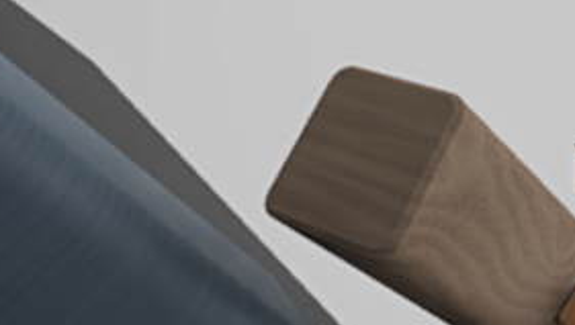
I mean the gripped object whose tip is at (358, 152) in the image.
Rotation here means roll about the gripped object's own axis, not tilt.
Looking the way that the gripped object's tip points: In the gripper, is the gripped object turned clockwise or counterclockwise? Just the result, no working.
Clockwise
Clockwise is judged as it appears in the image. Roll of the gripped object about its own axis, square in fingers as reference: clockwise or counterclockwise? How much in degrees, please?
12° counterclockwise
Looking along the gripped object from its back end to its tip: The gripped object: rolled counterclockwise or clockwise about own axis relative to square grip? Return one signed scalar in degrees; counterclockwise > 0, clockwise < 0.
-12
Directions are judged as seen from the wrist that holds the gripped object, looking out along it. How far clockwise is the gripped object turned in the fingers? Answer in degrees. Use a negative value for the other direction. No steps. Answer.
12
